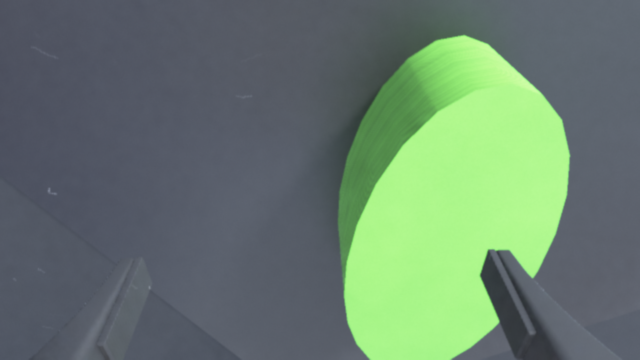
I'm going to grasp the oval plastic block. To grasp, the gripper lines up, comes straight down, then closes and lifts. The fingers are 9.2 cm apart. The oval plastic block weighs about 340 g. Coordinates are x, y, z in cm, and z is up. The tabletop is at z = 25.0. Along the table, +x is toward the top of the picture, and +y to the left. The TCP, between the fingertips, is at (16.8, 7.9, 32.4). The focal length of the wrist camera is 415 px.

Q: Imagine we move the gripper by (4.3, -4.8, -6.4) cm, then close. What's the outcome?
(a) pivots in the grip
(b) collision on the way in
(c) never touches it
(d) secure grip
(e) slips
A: e

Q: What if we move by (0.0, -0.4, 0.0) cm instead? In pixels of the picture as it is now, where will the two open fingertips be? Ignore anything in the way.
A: (164, 269) and (498, 261)

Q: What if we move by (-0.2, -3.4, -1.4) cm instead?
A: (276, 236) and (576, 230)

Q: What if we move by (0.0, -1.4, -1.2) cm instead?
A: (207, 238) and (515, 231)

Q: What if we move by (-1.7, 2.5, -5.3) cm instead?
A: (137, 198) and (367, 193)
